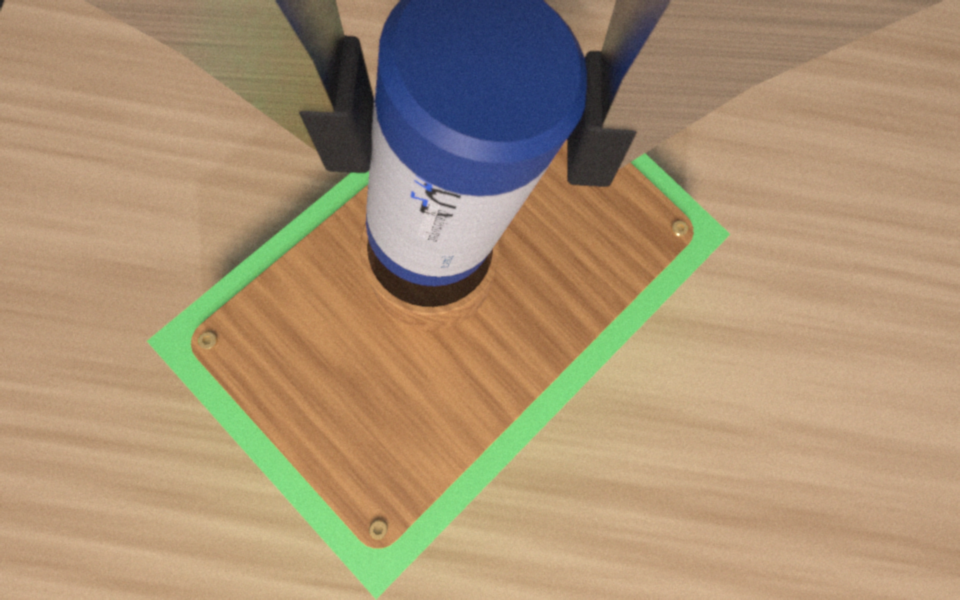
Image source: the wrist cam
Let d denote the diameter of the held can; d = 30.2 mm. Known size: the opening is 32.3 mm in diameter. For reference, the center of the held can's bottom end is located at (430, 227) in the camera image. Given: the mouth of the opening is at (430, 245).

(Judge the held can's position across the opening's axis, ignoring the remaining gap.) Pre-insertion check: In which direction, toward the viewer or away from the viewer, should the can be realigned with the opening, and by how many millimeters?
Toward the viewer, 0.9 mm
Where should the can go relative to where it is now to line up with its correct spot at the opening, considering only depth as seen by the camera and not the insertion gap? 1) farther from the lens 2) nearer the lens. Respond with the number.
2
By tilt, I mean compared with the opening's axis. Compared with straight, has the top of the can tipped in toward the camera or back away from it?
It has tipped 1.5 degrees back away from the camera.
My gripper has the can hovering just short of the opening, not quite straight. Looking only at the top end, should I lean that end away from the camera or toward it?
Toward the camera.
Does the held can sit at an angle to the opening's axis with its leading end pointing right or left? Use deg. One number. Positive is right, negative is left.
-8.4
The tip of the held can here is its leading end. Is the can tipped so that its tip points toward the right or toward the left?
Its tip points toward the left.
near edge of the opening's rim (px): (434, 307)
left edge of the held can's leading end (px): (374, 226)
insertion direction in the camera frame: [-0.08, 0.22, 0.97]
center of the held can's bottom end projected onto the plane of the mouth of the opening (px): (430, 242)
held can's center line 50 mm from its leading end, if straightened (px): (424, 122)
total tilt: 8.5 degrees
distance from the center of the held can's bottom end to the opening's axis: 0.9 mm
